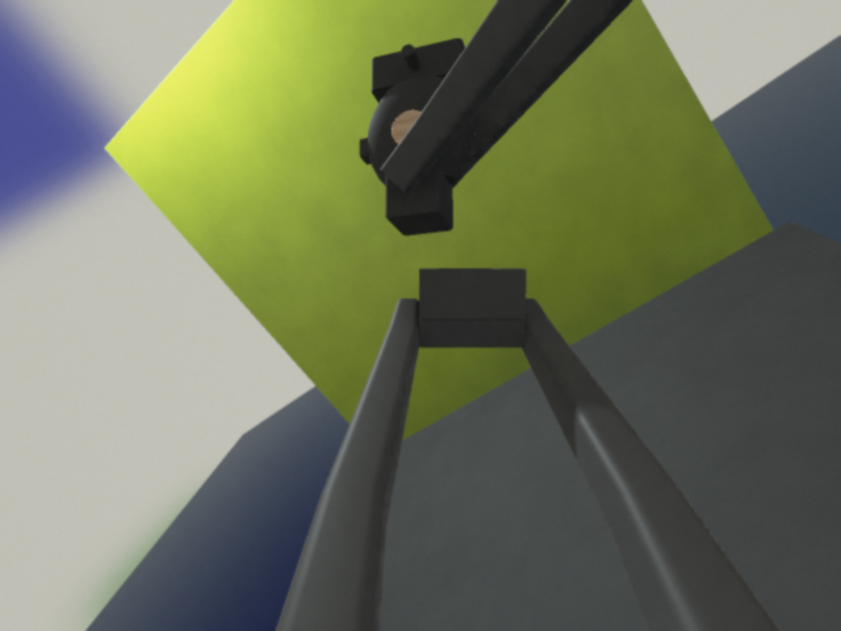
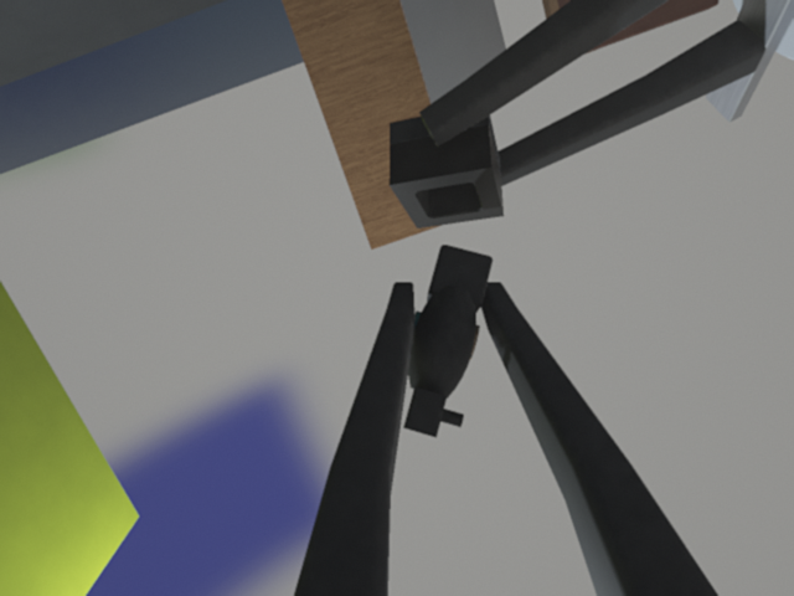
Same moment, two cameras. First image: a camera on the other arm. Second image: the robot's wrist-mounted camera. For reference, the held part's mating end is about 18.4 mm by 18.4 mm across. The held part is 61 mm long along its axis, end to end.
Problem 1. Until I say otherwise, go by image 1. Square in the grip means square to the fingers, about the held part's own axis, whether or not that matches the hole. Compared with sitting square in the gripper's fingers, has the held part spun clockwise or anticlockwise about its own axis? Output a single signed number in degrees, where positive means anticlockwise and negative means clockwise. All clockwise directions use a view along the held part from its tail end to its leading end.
1
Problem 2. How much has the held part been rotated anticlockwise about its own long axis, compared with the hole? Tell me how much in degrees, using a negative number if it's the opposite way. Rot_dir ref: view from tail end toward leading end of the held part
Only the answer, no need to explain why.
-18
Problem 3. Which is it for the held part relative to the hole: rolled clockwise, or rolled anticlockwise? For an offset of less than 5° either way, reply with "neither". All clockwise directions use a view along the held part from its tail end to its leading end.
Clockwise
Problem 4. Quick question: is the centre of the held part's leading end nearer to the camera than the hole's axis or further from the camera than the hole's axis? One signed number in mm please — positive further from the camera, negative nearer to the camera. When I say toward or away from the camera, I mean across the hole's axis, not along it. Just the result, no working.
-2.1
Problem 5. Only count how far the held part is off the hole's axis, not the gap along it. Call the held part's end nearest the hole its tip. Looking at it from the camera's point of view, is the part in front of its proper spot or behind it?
front
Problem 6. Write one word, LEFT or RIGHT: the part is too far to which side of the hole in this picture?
LEFT
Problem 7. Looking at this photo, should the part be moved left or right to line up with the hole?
It should be moved right.
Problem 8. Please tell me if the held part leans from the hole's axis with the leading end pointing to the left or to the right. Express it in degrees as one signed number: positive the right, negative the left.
1
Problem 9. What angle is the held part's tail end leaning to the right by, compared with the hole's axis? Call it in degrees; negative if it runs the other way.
-1
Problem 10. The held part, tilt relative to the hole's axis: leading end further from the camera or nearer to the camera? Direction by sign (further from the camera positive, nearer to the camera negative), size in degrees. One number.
-17
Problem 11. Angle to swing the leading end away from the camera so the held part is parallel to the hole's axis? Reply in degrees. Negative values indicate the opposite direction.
17
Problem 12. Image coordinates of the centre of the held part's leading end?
(420, 224)
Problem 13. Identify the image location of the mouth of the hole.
(467, 268)
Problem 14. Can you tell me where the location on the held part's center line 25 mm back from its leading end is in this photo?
(419, 153)
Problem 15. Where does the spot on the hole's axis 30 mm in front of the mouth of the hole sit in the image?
(468, 175)
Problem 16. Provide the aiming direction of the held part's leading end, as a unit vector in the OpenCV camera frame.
[0.01, 0.98, -0.19]
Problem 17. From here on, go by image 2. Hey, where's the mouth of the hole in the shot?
(450, 201)
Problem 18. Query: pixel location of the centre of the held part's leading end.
(464, 257)
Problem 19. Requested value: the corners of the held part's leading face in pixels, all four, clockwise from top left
(442, 243), (493, 256), (485, 270), (439, 258)
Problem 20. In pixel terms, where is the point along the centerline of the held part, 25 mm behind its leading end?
(447, 324)
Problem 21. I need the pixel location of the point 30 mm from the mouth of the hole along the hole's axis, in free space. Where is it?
(453, 286)
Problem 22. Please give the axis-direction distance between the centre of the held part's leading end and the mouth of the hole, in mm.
14.2
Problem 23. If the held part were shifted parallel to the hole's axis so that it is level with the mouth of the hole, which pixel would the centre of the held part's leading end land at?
(463, 221)
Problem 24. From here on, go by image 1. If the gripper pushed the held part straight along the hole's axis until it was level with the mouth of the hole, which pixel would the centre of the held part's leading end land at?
(420, 268)
